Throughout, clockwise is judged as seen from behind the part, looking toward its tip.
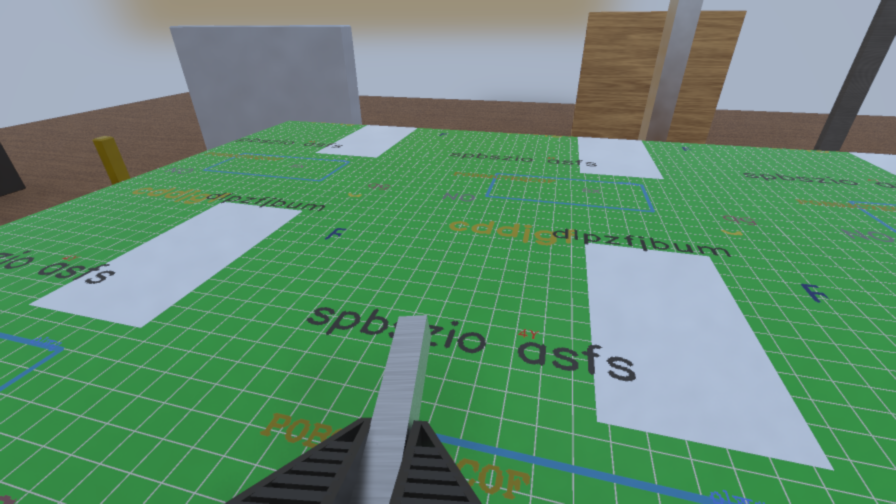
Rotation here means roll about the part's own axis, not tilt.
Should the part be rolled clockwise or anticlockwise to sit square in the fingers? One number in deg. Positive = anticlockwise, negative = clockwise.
-7

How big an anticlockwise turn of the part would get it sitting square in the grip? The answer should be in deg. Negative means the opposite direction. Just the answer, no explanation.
-7
